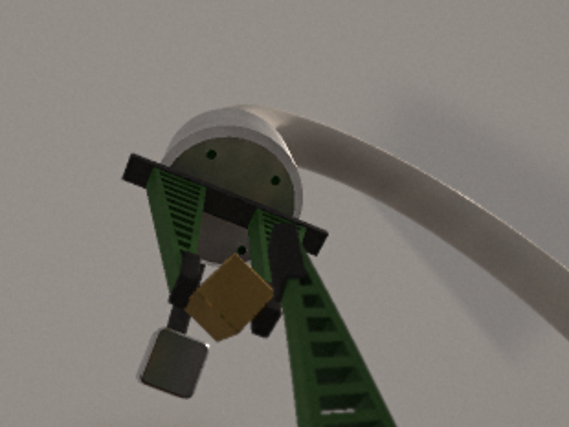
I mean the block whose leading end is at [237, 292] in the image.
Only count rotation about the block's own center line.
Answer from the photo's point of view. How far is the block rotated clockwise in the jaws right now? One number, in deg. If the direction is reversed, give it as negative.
+25
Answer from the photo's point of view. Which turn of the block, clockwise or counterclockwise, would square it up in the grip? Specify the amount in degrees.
25° counterclockwise
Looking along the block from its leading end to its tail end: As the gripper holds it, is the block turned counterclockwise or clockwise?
clockwise
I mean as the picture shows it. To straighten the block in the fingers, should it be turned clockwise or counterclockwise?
counterclockwise
